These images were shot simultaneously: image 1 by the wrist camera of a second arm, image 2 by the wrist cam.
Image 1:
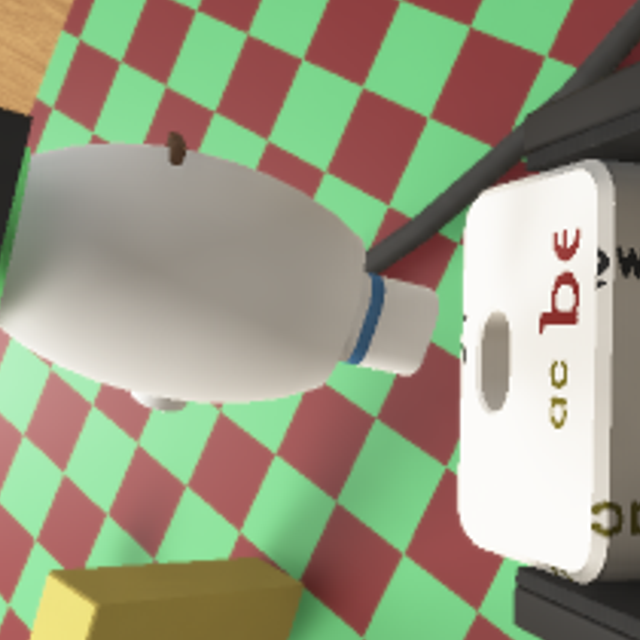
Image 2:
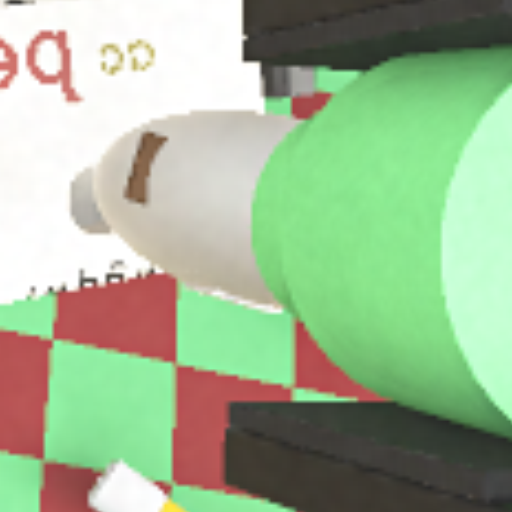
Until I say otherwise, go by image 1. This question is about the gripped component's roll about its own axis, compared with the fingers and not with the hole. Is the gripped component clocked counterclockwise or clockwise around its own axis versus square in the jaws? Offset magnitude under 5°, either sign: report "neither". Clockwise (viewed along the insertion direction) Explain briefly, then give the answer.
Across its tip, its midline runs from (407, 371) to (435, 293)
Square in the fingers, that would run from (410, 374) to (431, 291)
So it's rolled about 14° clockwise
=> clockwise
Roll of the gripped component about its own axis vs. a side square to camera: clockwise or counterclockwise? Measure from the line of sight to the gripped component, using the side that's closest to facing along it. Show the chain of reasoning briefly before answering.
Across its tip, its midline runs from (407, 371) to (435, 293)
Square to the camera, that would run from (411, 374) to (430, 290)
So it's rolled about 18° clockwise
=> clockwise
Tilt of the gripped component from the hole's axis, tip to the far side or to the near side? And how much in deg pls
0°
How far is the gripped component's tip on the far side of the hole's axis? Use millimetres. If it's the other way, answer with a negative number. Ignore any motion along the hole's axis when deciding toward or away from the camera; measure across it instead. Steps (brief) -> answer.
Image 1: tip at (421, 332), hole at (492, 360)
Image 2: tip at (138, 195), hole at (115, 197)
Let g be the gap along the axis, d the offset away from image 1's camera, and s the offset downward in image 1
s ≈ -2.7 mm
In image 1 it looks 7.5 mm out along the axis: 0.89 g + 0.45 d + 0.01 s = 7.5
In image 2 it looks -0.4 mm across the axis (down is positive): 0.99 d - 0.16 s = -0.4
Solving: g = 8.9 mm, d = -0.8 mm
=> -0.8
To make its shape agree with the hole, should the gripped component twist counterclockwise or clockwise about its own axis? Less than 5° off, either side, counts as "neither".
counterclockwise
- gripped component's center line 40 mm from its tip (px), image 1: (33, 244)
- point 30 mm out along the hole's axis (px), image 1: (220, 352)
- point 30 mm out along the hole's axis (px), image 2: (293, 206)
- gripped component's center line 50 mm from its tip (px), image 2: (412, 227)
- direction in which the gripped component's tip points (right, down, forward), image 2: [-0.35, -0.06, 0.94]
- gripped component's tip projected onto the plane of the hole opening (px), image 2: (92, 193)
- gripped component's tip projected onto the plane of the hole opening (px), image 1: (496, 335)
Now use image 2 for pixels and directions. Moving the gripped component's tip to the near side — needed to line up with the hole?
no
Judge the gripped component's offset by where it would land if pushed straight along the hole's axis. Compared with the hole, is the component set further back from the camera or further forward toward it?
Further forward
